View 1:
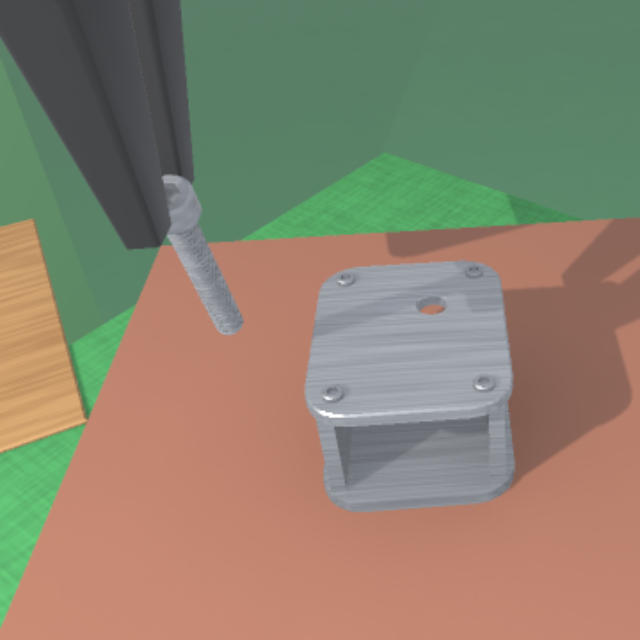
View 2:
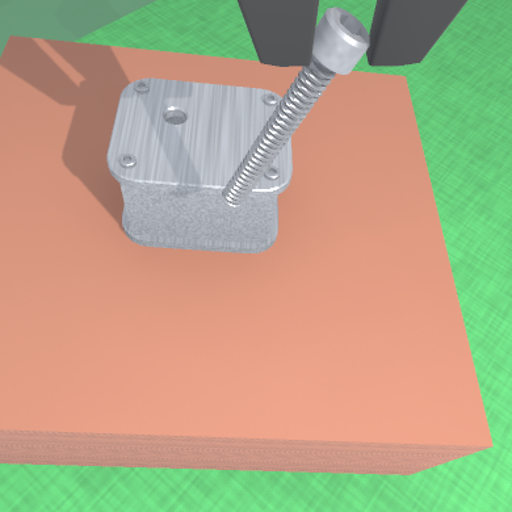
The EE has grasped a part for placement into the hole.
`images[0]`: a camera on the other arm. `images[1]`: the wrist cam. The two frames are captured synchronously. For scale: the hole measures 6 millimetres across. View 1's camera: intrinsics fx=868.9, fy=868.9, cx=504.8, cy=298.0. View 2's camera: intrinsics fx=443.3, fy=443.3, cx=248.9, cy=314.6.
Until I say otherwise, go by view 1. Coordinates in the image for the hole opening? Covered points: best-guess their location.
[432, 303]
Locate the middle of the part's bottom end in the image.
[230, 324]
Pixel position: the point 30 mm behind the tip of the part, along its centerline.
[182, 228]
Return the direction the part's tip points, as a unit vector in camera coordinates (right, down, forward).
[-0.03, 0.51, 0.86]
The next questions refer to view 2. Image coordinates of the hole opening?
[175, 115]
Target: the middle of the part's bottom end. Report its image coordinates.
[231, 198]
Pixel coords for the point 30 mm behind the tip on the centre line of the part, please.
[315, 76]
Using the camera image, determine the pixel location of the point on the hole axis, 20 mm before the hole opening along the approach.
[170, 38]
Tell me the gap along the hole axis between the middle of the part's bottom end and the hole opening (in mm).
10 mm
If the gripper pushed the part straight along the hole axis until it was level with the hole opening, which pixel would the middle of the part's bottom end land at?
[229, 229]
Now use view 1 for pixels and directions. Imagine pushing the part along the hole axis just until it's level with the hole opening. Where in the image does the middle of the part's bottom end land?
[241, 365]
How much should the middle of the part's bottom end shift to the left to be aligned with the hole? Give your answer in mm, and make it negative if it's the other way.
-38
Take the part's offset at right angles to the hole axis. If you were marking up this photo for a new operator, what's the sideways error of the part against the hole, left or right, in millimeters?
Left, 38 mm
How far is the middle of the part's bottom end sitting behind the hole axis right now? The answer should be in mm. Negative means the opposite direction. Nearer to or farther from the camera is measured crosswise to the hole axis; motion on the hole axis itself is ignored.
-9
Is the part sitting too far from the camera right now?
No
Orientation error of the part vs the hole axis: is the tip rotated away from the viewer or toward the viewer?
Away
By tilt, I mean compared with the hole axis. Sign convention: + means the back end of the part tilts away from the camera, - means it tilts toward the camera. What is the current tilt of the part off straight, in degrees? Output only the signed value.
-22
